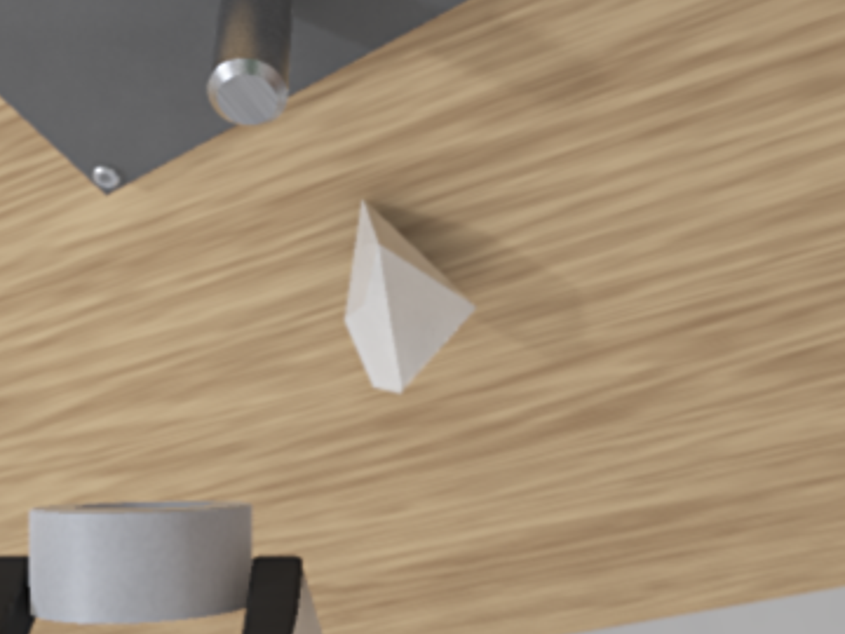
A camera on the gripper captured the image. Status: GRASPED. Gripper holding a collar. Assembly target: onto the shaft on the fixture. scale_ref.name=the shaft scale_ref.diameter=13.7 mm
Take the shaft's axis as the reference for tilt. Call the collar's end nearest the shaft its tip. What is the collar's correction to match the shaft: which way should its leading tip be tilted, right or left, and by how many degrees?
Right, 7 degrees
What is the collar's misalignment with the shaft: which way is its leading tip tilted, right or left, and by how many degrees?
Left, 7 degrees
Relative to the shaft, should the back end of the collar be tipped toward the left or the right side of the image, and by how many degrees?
Toward the left side, 7 degrees
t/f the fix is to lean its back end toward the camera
true
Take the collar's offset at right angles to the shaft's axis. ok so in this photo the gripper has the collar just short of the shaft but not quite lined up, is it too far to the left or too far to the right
too far to the left
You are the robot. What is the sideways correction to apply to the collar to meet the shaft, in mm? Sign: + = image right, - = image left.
+7.7 mm
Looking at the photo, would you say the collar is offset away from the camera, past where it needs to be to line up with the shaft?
No
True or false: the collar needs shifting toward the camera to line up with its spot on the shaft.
False
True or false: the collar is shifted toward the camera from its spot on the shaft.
True
